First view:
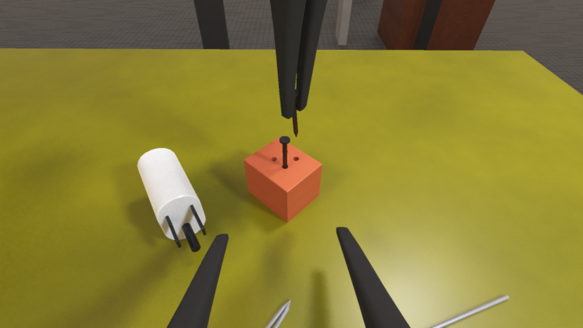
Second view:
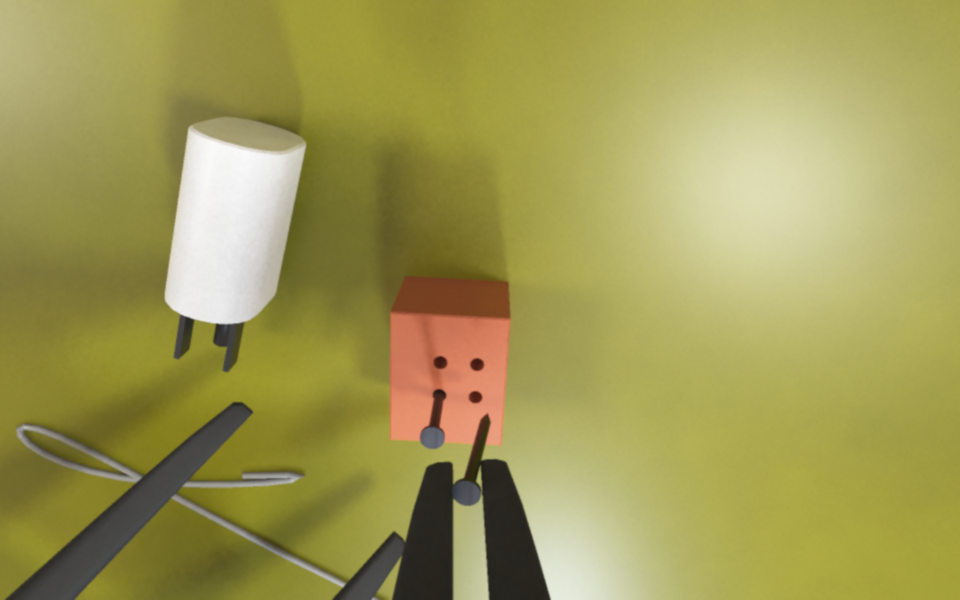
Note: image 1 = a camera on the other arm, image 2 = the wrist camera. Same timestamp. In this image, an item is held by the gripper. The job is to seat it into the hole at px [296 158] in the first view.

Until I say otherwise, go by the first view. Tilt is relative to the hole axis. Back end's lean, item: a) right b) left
b
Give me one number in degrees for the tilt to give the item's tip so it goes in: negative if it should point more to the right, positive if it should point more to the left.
+4.2°
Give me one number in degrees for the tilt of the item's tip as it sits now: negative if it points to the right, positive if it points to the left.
-4.2°
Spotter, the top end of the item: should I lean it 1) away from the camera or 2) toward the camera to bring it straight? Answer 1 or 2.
1
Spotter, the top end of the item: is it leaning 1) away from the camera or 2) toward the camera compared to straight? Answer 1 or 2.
2
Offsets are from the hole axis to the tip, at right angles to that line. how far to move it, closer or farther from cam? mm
closer, 4.3 mm
